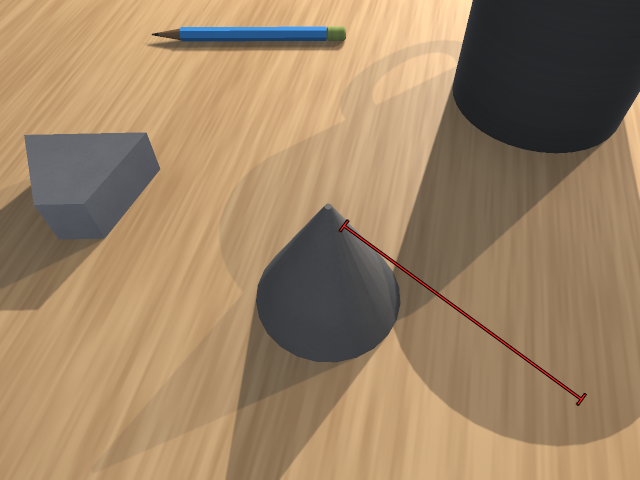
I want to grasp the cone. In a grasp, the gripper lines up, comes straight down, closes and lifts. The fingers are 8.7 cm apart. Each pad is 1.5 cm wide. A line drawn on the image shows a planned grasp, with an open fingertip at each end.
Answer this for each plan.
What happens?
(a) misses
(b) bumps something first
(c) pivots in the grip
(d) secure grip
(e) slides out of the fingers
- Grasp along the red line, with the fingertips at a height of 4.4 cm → b
